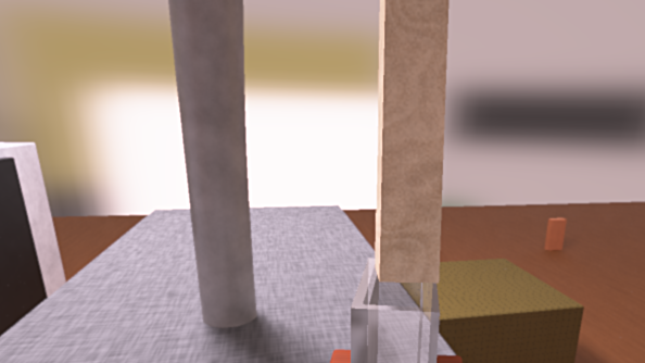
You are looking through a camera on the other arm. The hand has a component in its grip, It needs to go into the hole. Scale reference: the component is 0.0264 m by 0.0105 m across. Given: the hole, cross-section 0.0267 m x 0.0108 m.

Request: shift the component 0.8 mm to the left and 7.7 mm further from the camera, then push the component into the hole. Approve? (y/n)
No. Swing the component's top 12° nearer to the camera, pivoting on its bottom. Roll it 7° clockwise, as seen from its top. Then make that move, and guide it straight in.

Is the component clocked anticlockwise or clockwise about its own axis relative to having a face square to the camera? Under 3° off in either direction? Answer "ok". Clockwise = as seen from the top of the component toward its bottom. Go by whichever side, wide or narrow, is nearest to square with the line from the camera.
Anticlockwise
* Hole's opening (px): [398, 281]
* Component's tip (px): [402, 273]
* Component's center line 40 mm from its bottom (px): [407, 69]
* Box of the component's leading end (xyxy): [374, 266, 438, 282]
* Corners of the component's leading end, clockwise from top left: [374, 266], [419, 267], [438, 282], [379, 282]
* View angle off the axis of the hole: 70°
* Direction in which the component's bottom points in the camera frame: [-0.02, 0.99, 0.12]
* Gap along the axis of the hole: 4.5 mm
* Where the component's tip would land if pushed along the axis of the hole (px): [401, 293]
